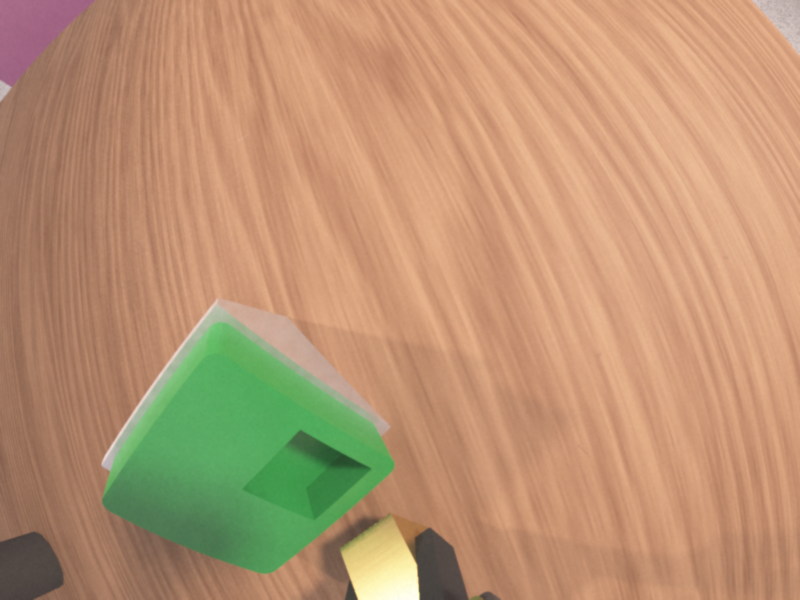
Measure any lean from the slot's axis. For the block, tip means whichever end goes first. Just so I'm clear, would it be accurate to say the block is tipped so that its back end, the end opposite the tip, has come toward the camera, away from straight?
No
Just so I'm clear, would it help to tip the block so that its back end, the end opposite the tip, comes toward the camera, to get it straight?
Yes
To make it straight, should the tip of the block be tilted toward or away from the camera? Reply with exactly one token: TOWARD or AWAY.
AWAY
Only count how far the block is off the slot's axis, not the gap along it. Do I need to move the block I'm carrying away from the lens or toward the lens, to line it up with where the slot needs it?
I need to move it toward the lens.
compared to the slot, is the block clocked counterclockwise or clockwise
clockwise
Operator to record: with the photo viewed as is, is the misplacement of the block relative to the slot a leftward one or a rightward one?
Rightward
